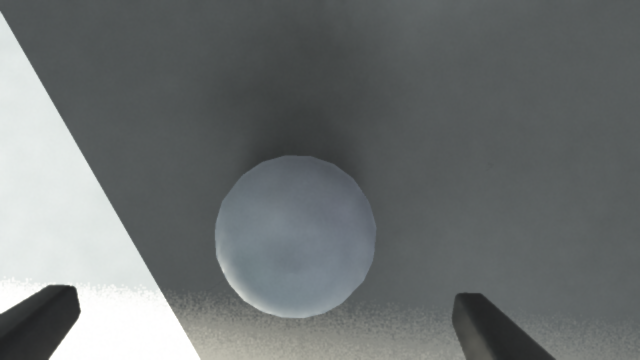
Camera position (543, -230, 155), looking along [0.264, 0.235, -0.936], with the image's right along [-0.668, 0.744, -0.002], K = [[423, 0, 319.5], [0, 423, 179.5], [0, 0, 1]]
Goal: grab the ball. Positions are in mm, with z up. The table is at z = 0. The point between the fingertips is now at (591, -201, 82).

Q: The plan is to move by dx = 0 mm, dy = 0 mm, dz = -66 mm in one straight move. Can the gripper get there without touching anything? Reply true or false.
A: true

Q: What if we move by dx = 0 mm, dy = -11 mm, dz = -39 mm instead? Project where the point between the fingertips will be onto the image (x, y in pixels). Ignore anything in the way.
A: (253, 198)
